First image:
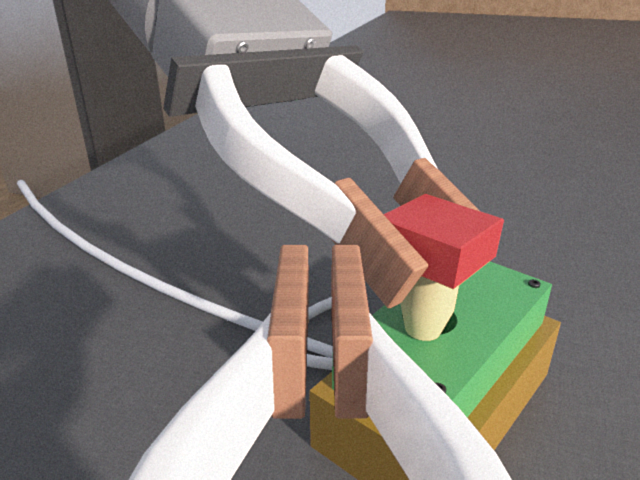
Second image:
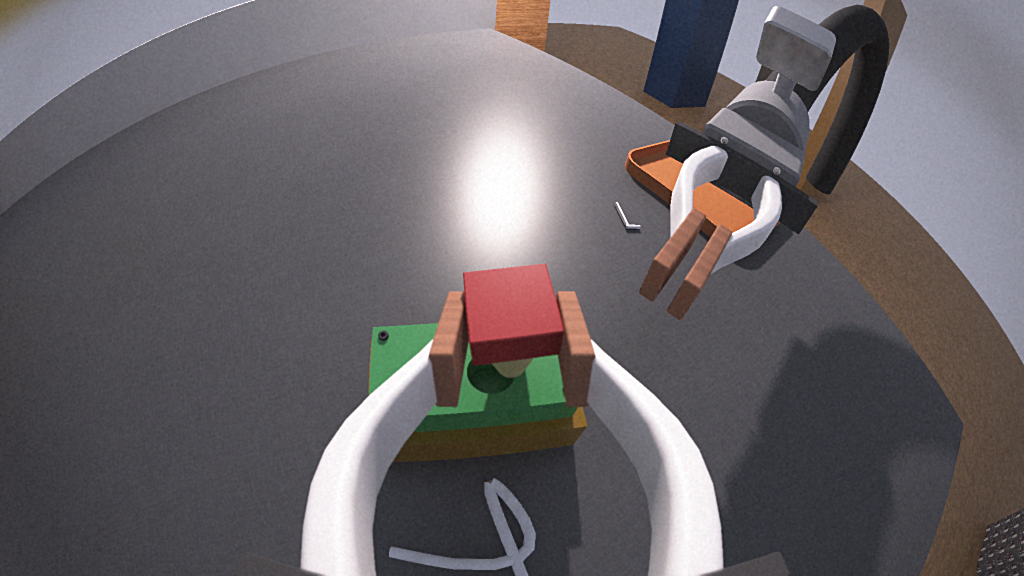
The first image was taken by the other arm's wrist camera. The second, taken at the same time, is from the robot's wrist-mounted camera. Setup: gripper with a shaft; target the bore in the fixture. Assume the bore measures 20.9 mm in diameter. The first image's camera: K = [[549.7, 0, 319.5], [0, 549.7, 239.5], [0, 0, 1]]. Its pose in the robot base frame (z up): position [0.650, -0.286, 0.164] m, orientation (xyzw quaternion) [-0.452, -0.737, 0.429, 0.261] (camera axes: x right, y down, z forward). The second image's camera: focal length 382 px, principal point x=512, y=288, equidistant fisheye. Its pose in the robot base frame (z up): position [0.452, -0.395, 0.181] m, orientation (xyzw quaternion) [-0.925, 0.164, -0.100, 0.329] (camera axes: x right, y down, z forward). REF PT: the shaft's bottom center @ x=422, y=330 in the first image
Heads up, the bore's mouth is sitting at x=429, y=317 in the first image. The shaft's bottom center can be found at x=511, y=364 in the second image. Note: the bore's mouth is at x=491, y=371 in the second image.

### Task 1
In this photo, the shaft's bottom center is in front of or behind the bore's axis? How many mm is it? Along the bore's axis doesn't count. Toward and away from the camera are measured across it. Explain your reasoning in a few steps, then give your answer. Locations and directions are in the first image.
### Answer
The first image: bottom at x=422, y=330, bore at x=429, y=317
The second image: bottom at x=511, y=364, bore at x=491, y=371
Let g be the gap along the axis, d the offset away from the first image's camera, and s the offset to the right in the first image
s ≈ -2.0 mm
In the first image it looks -4.9 mm out along the axis: 0.8 g + 0.6 d = -4.9
In the second image it looks 3.7 mm out along the axis: 0.46 g - 0.53 d + 0.71 s = 3.7
Solving: g = 0.7 mm, d = -9.1 mm
So: in front, 9.1 mm
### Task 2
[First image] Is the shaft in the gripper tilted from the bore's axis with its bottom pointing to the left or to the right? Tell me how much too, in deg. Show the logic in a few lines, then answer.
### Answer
Bottom at x=422, y=330
30 mm back along its center line: x=434, y=258
If it were straight, that would be at x=430, y=260
The difference has a component of 3.9 px to the right
At about 2.98 px/mm, that's 3.9 / 2.98 = 1.3 mm
Its tail end leans asin(1.3 / 30) = 2° that way, so its bottom points to the left
So: left, 2°
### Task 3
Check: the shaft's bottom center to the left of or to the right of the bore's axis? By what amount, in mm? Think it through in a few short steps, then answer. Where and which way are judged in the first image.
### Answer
Bottom at x=422, y=330, bore at x=429, y=317
Gap along the axis ≈ 0.6 mm
Pushed straight in, it lands at x=422, y=331
Its miss has a component of 5.5 px to the left
Scale that way ≈ 2.72 px/mm
Offset = 5.5 / 2.72 = 2.0 mm
So: left, 2.0 mm
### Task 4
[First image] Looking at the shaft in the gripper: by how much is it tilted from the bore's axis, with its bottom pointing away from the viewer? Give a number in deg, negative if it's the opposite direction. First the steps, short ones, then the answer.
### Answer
If it were straight, the shaft would be seen about 52° from end-on
It's seen about 55° from end-on
Its tail end leans 55 - 52 = 3° away from the viewer, so its bottom points toward the viewer
So: -3
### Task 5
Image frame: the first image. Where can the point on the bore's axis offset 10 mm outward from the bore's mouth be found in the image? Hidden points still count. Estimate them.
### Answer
x=432, y=296
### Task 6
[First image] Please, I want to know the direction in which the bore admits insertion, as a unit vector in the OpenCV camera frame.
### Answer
[0.00, 0.87, 0.49]
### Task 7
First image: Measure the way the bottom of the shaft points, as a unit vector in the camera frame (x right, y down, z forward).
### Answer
[-0.05, 0.89, 0.45]
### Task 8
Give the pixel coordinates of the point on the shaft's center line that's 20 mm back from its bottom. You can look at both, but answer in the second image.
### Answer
x=510, y=340
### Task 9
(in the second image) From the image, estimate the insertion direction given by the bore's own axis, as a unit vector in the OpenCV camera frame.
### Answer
[-0.08, 0.64, 0.76]
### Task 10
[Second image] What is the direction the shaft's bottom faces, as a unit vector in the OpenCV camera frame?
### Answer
[0.00, 0.64, 0.77]
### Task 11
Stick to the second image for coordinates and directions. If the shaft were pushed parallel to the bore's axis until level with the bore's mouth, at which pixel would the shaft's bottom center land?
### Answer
x=510, y=365
